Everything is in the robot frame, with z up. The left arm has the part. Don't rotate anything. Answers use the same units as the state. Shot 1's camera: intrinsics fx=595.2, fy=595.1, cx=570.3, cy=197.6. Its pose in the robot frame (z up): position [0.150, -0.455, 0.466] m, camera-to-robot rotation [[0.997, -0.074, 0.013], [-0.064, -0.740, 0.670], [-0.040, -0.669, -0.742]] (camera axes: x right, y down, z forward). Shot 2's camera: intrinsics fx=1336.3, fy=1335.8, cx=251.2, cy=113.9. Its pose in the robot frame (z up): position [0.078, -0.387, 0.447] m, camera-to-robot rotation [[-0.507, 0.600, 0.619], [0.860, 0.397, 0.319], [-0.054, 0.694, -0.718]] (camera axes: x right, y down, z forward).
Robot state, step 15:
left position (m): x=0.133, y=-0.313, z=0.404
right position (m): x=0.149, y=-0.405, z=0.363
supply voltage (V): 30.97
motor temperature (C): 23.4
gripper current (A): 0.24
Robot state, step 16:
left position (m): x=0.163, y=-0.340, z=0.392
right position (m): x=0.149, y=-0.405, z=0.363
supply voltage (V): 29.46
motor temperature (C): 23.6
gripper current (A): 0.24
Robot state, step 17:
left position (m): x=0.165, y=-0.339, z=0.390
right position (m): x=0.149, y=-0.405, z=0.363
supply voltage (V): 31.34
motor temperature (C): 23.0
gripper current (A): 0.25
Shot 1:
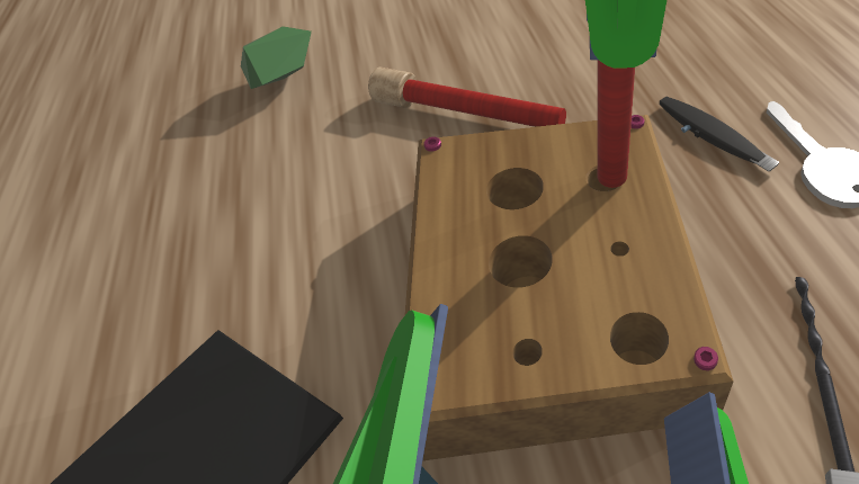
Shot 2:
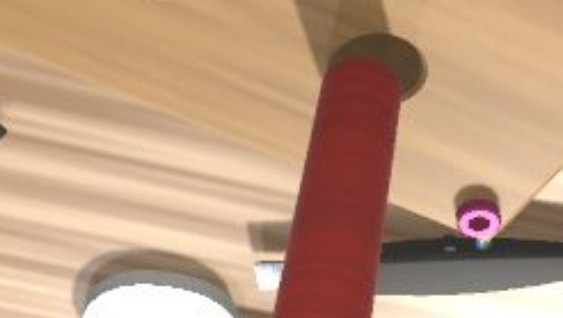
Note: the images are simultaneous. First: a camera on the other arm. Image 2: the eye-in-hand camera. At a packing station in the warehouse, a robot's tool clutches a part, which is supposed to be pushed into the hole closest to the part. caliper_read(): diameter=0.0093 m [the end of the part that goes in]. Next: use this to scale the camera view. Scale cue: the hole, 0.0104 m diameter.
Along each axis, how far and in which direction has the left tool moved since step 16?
x=0.002, y=0.001, z=-0.002
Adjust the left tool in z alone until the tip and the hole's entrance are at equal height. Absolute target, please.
x=0.165, y=-0.339, z=0.388
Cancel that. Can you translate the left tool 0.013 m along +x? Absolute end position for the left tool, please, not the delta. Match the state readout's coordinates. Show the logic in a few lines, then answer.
Now at x=0.165, y=-0.339, z=0.390
Move by x=0.013, y=0.000, z=0.000
x: 0.165 + 0.013 = 0.178
y: -0.339 + 0.000 = -0.339
z: 0.390 + 0.000 = 0.390
So: x=0.178, y=-0.339, z=0.390
